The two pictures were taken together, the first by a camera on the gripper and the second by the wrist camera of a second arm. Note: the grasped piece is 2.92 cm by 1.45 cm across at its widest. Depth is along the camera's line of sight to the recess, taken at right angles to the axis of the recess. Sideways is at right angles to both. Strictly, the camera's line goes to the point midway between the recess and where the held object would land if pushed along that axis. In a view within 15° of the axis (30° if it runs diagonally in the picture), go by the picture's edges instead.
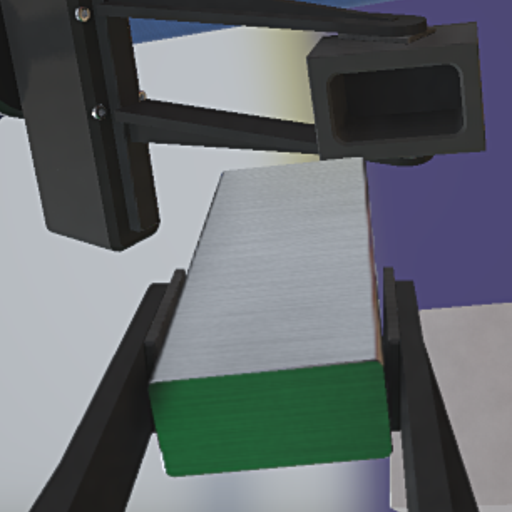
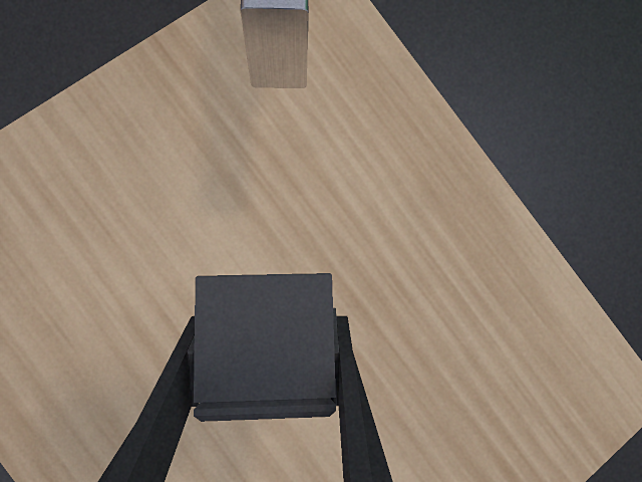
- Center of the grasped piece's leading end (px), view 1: (296, 197)
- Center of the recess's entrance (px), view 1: (396, 105)
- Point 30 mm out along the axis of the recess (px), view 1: (385, 141)
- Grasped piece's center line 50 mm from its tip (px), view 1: (282, 324)
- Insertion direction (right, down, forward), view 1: [0.14, -0.31, 0.94]
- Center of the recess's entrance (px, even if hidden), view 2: (268, 283)
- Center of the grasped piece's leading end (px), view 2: (276, 52)
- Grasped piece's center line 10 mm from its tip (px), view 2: (277, 17)
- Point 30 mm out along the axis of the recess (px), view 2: (266, 167)
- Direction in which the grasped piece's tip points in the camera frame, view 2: [0.01, 0.95, -0.30]
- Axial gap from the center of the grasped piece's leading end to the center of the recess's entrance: 52.8 mm
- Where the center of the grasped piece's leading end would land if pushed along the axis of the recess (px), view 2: (279, 276)
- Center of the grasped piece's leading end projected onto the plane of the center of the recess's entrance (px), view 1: (333, 122)
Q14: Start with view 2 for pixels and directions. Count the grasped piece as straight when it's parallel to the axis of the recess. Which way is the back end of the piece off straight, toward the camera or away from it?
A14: Away from the camera, by 8°.
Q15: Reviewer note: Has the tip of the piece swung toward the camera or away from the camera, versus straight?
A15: The tip has swung 8° toward the camera.
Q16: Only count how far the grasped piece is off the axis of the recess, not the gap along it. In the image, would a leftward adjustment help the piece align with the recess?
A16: Yes
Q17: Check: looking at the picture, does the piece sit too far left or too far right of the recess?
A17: Too far right
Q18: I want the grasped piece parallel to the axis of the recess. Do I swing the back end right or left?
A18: Left
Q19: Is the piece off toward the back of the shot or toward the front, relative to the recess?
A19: Toward the front
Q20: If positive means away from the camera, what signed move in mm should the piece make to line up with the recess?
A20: +16.5 mm
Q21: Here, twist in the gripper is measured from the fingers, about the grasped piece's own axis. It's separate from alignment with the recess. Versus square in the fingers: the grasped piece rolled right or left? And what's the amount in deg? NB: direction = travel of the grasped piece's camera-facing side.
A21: Right, 5°
